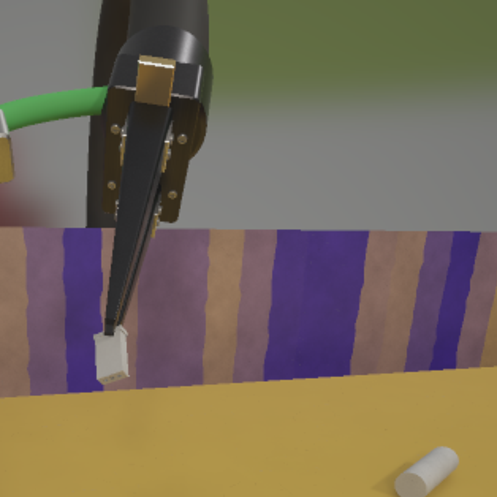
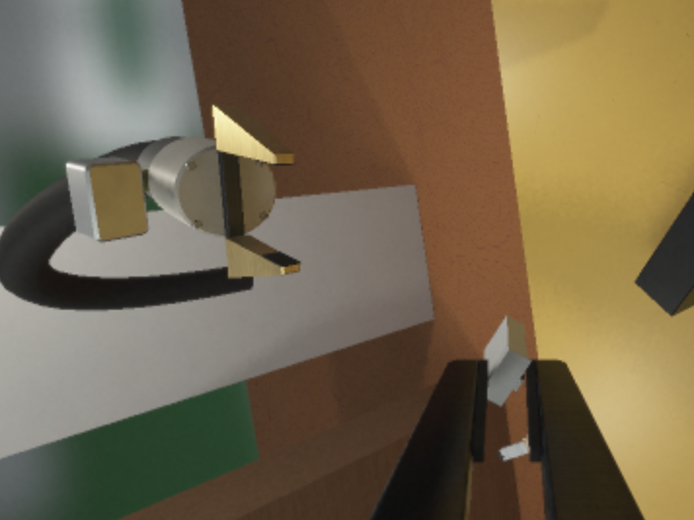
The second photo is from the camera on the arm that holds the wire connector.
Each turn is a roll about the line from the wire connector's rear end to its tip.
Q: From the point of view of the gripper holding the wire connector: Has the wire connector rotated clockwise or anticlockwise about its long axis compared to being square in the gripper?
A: Clockwise

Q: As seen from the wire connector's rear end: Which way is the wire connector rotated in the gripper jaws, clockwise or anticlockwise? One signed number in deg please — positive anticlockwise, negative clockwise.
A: -31.3

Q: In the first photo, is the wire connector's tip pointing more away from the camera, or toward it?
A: Toward

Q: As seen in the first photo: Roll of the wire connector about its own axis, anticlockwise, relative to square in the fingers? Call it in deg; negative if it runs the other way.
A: 31.3

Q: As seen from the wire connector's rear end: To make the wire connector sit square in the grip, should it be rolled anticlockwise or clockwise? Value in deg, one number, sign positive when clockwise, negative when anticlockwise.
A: -31.3
